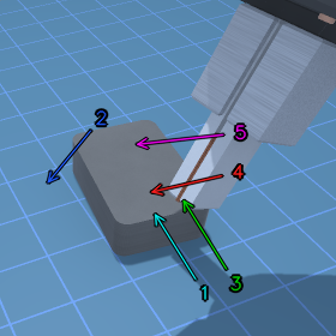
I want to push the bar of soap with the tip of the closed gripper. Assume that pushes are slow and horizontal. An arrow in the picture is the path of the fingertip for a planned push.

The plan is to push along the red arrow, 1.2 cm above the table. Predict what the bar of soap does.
It slides, and turns clockwise by about 10° (seen from above).
